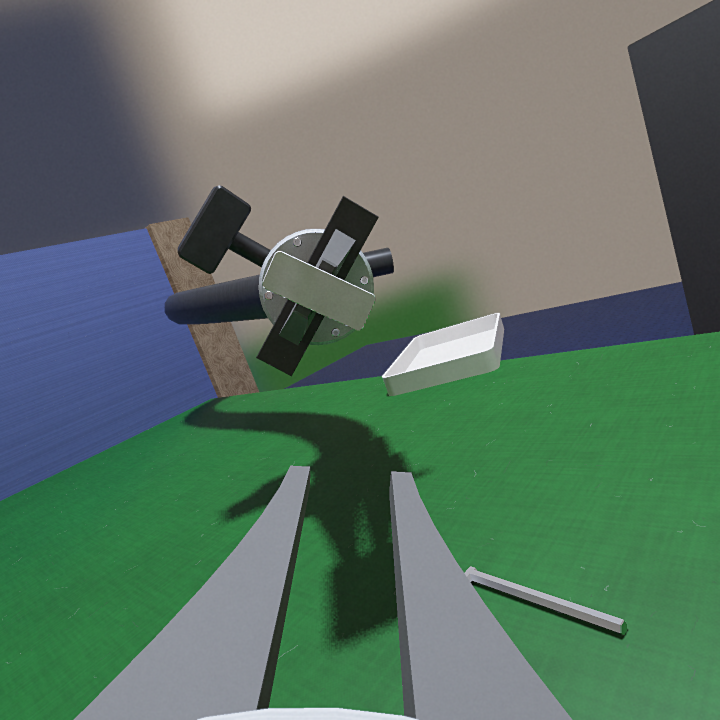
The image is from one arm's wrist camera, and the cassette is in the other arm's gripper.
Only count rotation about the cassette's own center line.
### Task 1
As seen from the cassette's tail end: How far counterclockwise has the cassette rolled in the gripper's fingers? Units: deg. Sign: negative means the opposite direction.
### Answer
-4

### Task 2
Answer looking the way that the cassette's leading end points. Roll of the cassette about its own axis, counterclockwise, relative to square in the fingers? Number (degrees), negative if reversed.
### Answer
-4
